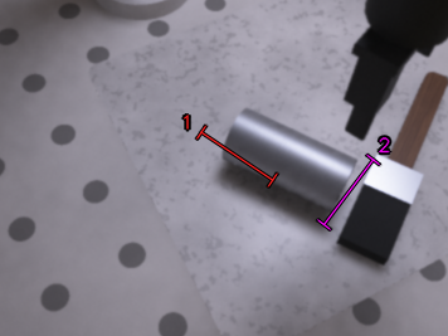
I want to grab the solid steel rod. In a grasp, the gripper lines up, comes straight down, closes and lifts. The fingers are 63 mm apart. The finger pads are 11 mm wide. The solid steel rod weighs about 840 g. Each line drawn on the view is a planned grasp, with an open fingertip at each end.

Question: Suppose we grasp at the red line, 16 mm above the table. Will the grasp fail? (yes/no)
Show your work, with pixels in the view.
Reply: Open fingertips: (201, 132) and (272, 180)
Way in: a finger hits the solid steel rod at (282, 161).
Answer: yes
